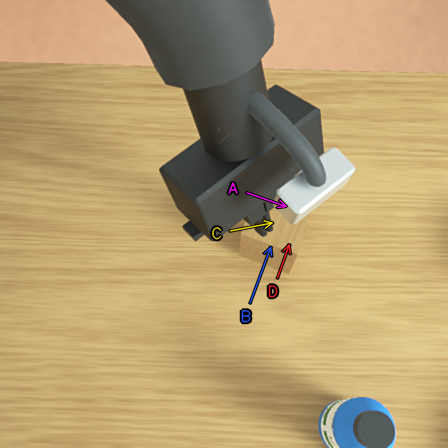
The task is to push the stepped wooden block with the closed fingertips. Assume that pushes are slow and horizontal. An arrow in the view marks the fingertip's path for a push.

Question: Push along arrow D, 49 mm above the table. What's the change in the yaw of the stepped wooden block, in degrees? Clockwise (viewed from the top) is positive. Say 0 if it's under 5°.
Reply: -16

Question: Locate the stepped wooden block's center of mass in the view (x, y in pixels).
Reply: (274, 233)
